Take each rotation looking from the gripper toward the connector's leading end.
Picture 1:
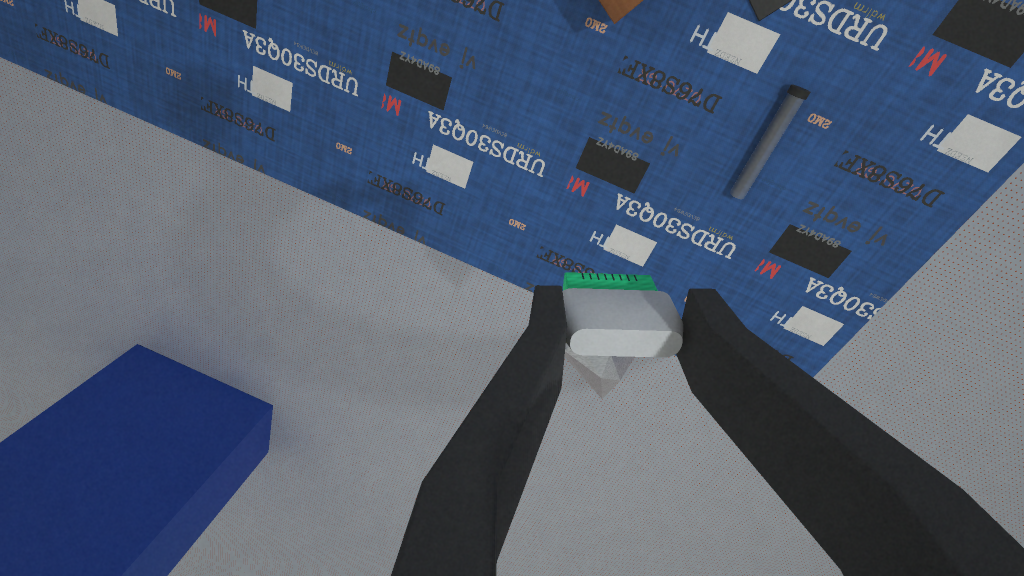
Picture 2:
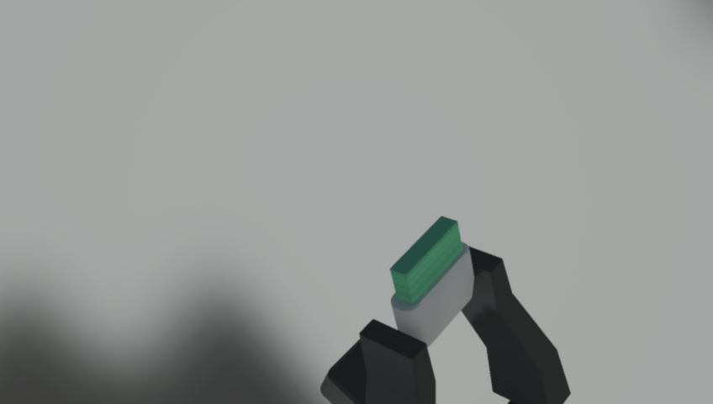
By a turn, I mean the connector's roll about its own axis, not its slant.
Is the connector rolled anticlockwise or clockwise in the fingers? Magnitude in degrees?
2° clockwise
